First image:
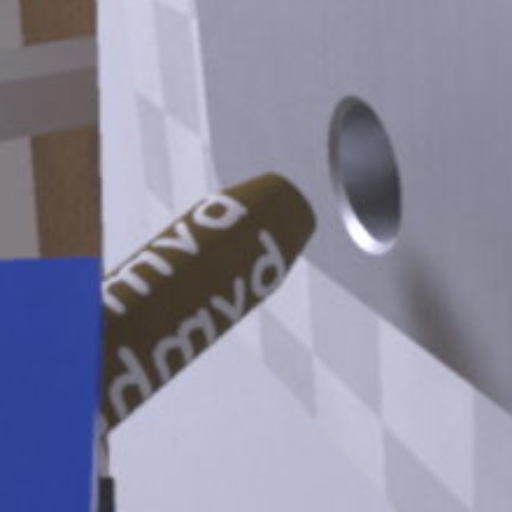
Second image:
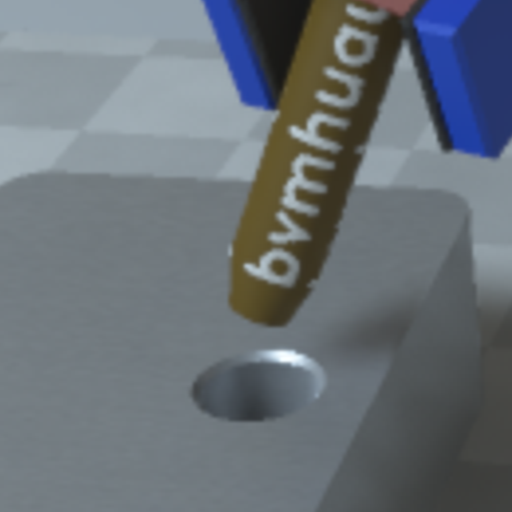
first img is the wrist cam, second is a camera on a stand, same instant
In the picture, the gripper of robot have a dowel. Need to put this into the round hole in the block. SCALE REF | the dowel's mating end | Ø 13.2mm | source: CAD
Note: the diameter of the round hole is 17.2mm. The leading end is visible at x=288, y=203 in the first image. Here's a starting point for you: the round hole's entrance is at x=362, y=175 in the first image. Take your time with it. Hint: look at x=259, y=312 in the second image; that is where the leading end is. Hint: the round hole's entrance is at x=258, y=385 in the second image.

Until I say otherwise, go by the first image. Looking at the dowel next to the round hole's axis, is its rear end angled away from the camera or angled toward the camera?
Toward

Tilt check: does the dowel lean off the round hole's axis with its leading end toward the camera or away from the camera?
Away

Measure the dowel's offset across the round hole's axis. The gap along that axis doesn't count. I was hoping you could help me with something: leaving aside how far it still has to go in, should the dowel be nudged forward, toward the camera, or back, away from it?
back

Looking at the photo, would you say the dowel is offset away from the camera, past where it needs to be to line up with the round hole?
No

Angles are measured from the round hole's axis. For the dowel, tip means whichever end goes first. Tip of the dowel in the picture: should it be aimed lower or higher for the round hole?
lower

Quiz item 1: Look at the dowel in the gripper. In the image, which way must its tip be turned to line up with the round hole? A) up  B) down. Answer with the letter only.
B
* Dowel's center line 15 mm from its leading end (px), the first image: x=194, y=281
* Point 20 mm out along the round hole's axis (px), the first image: x=205, y=208
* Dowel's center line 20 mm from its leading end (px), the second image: x=303, y=182
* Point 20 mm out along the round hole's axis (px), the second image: x=241, y=261
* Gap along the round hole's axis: 10.6 mm
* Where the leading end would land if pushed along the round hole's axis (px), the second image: x=267, y=377
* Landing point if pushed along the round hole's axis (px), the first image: x=371, y=185
